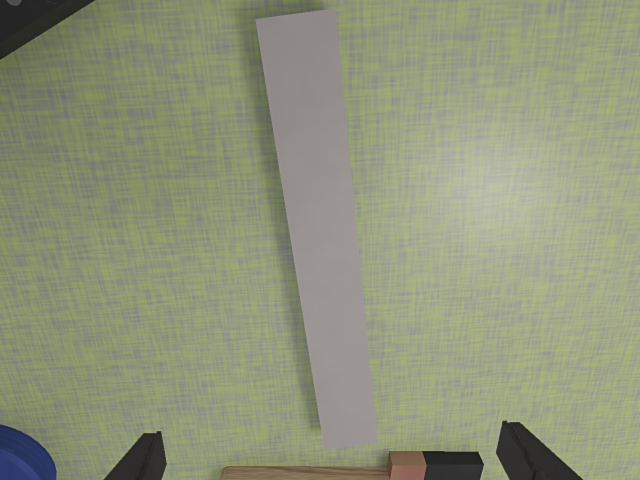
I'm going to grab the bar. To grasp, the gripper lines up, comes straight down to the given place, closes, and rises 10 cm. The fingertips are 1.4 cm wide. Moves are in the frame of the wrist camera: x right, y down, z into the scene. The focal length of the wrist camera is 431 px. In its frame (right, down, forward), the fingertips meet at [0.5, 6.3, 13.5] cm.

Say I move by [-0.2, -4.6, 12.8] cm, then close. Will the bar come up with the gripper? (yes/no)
yes

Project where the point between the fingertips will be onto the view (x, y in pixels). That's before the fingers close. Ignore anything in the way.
[324, 268]

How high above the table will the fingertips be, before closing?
1.0 cm
